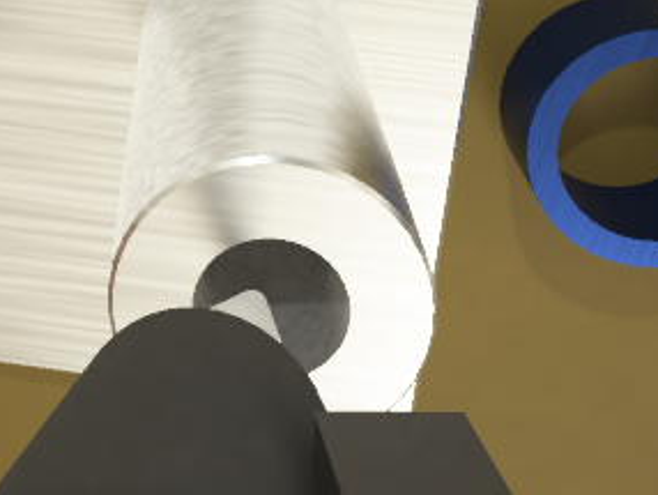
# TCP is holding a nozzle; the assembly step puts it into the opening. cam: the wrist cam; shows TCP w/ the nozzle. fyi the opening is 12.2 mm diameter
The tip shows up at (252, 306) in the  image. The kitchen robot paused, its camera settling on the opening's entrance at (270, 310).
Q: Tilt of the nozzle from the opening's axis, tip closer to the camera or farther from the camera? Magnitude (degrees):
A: Farther, 21°
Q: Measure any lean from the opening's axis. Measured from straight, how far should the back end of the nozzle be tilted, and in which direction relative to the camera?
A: 21°, away from the camera
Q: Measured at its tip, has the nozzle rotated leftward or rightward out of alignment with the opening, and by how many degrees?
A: Rightward, 7°
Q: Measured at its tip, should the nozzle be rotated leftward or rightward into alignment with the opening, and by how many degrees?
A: Leftward, 7°
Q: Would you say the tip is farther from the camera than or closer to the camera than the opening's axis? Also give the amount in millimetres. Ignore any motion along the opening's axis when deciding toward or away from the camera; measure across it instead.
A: Closer, 1.8 mm
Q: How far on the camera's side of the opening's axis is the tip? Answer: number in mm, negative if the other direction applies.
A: +1.8
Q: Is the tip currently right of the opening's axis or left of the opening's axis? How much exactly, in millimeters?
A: Left, 1.3 mm
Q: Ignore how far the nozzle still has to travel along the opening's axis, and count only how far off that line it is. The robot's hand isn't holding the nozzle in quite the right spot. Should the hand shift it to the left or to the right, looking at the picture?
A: It should shift it to the right.
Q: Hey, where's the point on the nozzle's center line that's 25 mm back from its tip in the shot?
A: (206, 432)
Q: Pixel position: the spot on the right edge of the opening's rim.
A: (350, 307)
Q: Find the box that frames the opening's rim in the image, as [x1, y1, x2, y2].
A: [191, 238, 350, 380]
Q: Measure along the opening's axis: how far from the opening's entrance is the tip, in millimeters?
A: 2.0 mm
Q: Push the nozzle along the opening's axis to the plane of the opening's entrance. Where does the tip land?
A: (251, 289)
